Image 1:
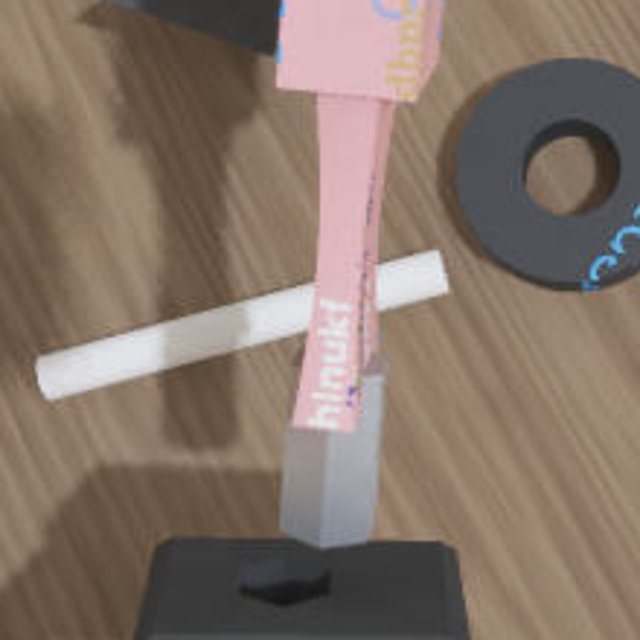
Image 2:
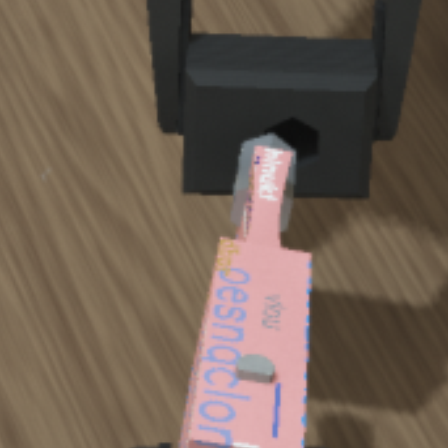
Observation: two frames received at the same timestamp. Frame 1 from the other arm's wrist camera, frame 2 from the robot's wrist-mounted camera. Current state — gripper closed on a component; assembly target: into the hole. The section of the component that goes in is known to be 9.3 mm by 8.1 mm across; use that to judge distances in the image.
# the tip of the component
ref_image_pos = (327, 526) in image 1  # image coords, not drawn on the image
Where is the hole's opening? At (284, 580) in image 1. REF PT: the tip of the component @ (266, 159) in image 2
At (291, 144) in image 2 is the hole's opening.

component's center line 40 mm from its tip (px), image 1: (361, 93)
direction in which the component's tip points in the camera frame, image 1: [-0.09, 0.98, 0.20]
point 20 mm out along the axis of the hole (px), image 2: (291, 208)
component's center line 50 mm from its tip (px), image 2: (246, 353)
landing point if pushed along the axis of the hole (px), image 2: (267, 142)
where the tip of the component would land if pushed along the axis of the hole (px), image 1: (325, 582)

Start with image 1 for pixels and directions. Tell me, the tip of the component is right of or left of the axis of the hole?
right

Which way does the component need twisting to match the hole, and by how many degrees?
Counterclockwise, 9°

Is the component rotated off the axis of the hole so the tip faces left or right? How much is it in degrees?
left, 2°
